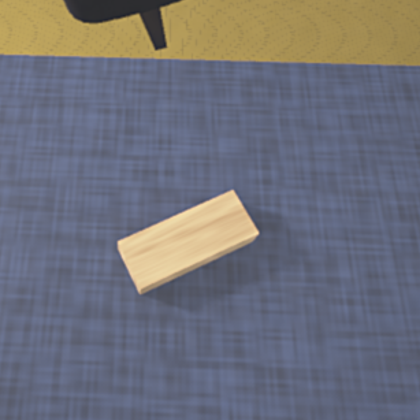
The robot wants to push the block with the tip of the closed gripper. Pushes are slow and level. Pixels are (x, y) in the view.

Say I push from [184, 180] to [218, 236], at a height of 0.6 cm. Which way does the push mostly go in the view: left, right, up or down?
down

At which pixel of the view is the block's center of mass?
[187, 241]

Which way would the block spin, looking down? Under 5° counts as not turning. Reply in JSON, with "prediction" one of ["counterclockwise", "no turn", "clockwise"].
{"prediction": "clockwise"}
